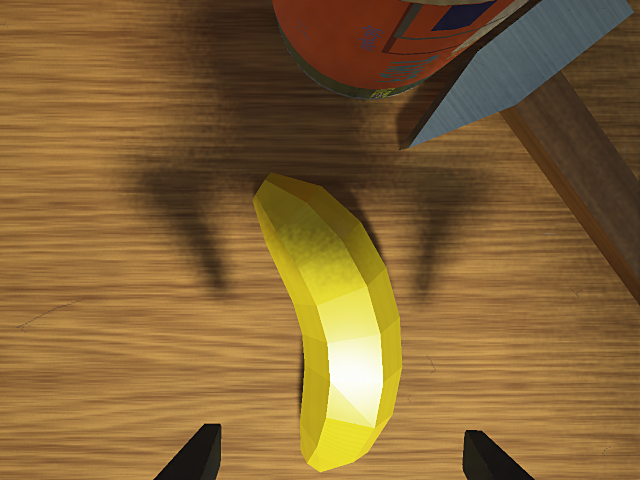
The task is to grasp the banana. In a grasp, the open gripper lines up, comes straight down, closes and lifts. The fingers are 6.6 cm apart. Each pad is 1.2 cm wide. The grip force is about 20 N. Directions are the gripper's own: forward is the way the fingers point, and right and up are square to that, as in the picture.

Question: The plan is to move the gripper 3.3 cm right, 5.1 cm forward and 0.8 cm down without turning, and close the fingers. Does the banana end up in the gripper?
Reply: No
